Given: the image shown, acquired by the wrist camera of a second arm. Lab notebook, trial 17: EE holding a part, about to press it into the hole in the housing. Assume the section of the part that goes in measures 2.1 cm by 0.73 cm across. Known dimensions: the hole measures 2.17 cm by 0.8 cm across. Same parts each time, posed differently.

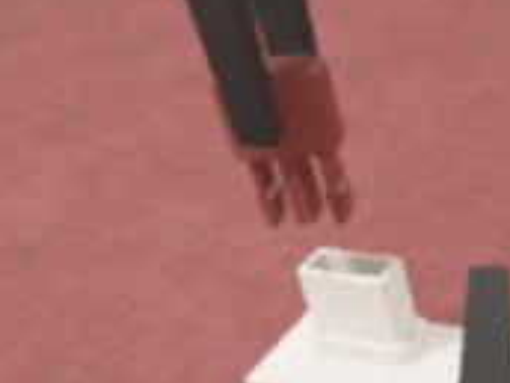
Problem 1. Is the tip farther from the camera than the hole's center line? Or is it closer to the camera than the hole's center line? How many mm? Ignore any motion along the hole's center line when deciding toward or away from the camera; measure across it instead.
2.8 mm closer

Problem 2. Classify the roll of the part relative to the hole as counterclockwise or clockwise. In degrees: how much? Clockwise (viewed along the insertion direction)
12.8 deg counterclockwise

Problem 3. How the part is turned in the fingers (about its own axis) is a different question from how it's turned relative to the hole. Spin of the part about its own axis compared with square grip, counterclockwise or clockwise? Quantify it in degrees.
12.8 deg counterclockwise

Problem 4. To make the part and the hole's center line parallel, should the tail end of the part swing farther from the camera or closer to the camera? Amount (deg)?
1.6 deg farther

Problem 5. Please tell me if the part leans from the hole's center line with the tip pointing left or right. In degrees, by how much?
1.1 deg right
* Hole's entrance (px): (349, 264)

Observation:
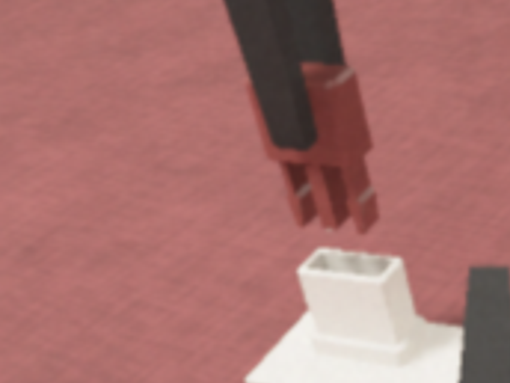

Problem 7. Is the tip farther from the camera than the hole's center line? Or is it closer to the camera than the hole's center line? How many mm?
0.0 mm

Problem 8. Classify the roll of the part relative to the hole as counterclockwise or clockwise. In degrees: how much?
0.0 deg

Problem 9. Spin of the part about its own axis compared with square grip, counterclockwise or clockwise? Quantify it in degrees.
0.0 deg

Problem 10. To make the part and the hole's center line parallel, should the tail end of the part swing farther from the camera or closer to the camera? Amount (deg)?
0.0 deg

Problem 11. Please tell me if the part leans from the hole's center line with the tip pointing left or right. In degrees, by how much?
0.0 deg
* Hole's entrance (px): (349, 264)

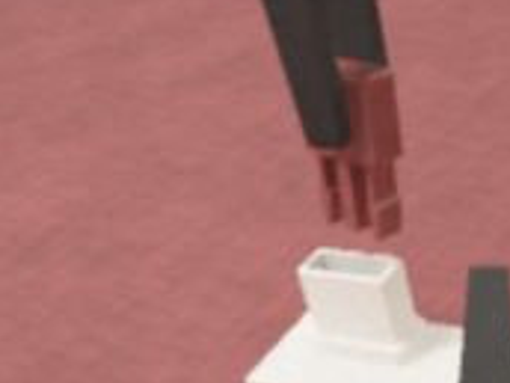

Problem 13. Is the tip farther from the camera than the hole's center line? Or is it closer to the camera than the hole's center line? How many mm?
3.9 mm closer

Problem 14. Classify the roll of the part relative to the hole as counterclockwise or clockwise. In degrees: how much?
16.2 deg clockwise

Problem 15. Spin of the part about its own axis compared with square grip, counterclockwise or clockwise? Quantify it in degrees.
16.3 deg clockwise

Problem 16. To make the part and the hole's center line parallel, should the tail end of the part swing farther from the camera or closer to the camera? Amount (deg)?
5.6 deg closer

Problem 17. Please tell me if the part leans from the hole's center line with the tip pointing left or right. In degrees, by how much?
5.8 deg left
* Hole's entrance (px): (349, 264)

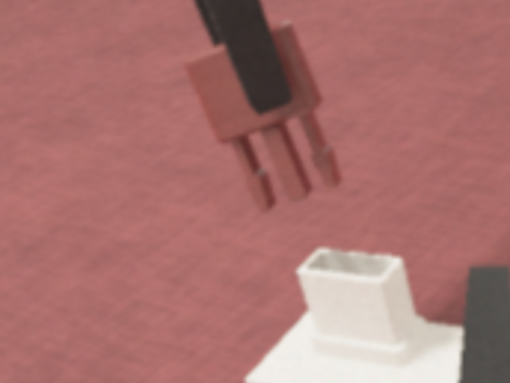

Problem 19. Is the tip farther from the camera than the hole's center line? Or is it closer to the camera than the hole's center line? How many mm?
1.7 mm farther

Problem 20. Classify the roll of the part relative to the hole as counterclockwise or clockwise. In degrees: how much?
24.8 deg counterclockwise

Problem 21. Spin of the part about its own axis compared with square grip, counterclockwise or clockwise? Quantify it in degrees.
24.8 deg clockwise

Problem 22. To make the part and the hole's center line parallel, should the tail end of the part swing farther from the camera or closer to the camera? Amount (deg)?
16.8 deg closer

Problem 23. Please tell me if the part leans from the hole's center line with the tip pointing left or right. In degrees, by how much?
7.2 deg right
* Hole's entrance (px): (349, 264)

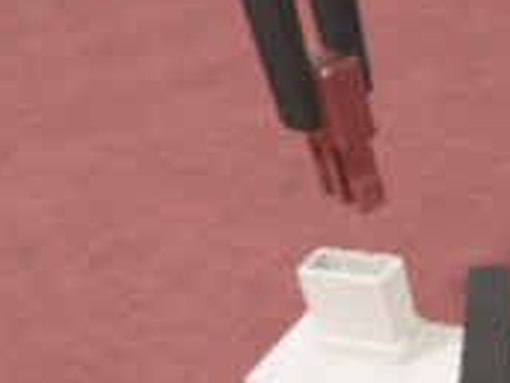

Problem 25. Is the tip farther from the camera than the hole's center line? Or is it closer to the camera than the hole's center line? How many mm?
14.5 mm farther

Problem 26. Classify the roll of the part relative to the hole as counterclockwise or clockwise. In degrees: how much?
24.9 deg clockwise

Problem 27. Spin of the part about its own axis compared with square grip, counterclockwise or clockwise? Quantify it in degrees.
14.4 deg clockwise

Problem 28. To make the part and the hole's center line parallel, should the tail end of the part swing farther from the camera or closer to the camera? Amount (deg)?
1.2 deg closer

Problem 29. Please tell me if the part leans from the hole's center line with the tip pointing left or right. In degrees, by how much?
1.8 deg right
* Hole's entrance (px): (349, 264)

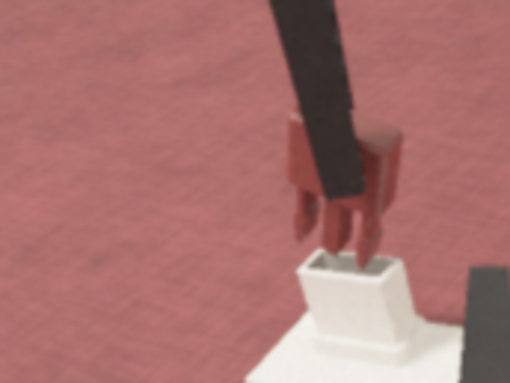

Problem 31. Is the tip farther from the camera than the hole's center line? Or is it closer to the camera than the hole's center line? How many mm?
3.5 mm farther

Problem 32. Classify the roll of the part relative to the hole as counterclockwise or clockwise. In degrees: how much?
1.0 deg counterclockwise

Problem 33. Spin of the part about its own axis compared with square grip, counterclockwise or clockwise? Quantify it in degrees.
29.9 deg clockwise

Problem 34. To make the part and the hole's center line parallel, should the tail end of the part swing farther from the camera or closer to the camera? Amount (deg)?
16.8 deg farther

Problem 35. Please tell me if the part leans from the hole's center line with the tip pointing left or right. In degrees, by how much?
13.8 deg left
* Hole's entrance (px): (349, 264)

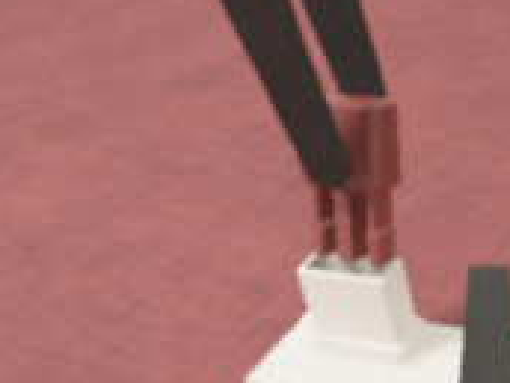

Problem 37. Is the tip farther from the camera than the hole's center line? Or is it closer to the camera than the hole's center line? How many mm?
1.6 mm closer

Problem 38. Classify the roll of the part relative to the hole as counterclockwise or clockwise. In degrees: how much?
7.5 deg clockwise

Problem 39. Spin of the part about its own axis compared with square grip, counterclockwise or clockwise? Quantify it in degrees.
7.5 deg clockwise

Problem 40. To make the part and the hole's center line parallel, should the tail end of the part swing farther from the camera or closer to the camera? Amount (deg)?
13.5 deg closer

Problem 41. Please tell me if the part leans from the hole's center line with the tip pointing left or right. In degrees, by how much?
10.4 deg left
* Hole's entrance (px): (349, 264)

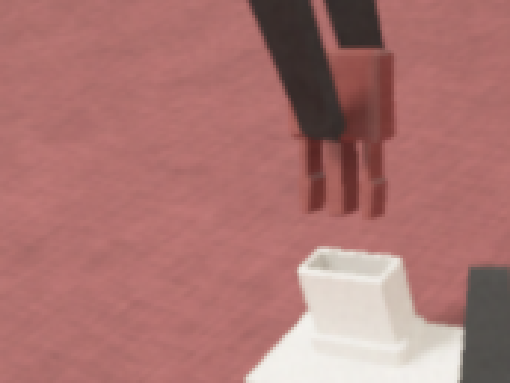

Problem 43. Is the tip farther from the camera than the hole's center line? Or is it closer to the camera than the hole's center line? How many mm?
1.5 mm farther

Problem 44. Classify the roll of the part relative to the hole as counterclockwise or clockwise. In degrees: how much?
1.0 deg counterclockwise

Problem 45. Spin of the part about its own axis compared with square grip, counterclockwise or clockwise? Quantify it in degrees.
0.5 deg counterclockwise

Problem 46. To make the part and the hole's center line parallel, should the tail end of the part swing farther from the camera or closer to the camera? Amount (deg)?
16.8 deg closer

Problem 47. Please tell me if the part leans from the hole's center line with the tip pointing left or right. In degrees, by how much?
13.2 deg left
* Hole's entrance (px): (349, 264)
